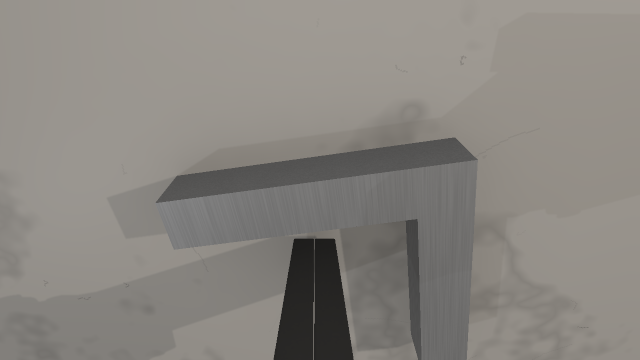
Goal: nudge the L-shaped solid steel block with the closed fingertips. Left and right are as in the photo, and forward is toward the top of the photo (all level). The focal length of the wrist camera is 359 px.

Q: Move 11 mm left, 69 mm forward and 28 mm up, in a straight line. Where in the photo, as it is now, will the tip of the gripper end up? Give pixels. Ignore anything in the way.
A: (247, 53)

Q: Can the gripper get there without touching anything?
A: No.
